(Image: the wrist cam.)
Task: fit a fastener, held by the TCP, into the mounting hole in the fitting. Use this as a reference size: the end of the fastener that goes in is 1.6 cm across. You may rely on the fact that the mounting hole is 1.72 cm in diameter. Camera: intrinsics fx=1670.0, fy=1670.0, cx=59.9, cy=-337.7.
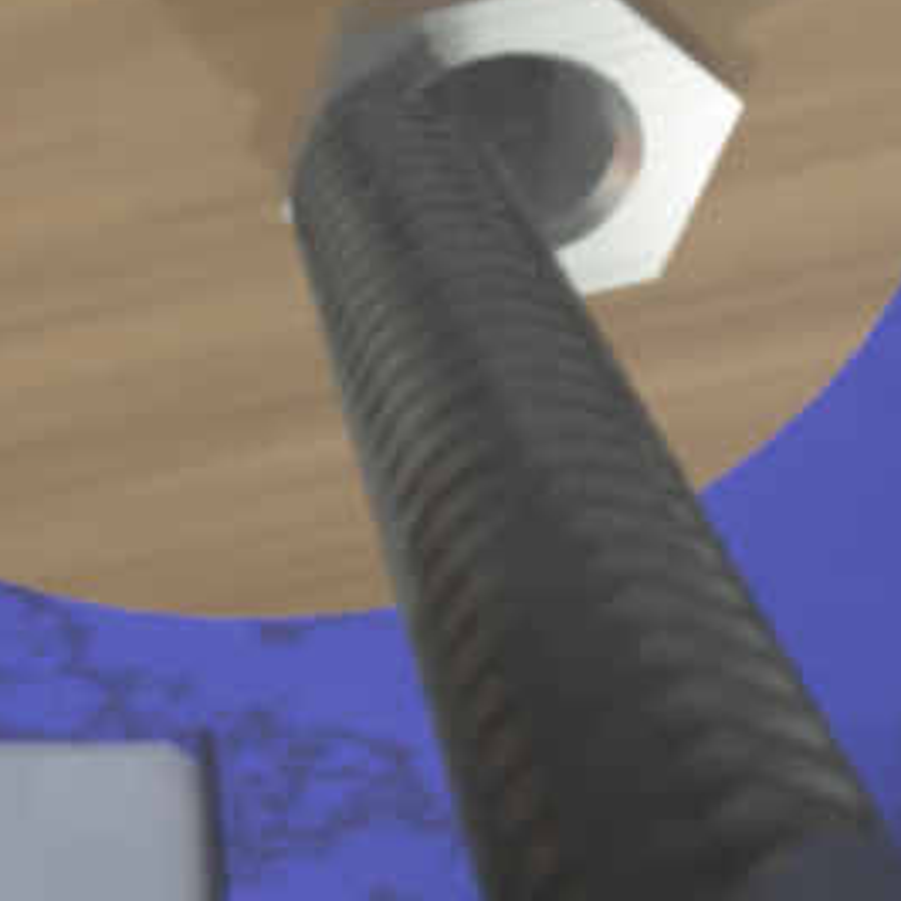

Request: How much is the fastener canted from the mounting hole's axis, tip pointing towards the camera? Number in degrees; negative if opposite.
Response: -16
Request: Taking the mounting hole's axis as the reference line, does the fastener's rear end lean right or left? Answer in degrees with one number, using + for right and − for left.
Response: 5
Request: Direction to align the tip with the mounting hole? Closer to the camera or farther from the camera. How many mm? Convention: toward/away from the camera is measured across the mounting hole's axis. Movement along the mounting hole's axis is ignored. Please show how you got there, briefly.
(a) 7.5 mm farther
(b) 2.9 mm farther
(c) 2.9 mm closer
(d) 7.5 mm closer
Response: Tip at (394, 193), mounting hole at (507, 160)
Gap along the axis ≈ 3.6 mm
Pushed straight in, it lands at (385, 158)
Its miss has a component of 30.6 px closer to the camera
Scale that way ≈ 10.39 px/mm
Offset = 30.6 / 10.39 = 2.9 mm
Answer: b
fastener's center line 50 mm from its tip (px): (625, 740)
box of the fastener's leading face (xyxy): [294, 98, 493, 286]
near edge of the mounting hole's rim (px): (483, 72)
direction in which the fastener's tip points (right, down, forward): [0.00, -0.15, 0.99]
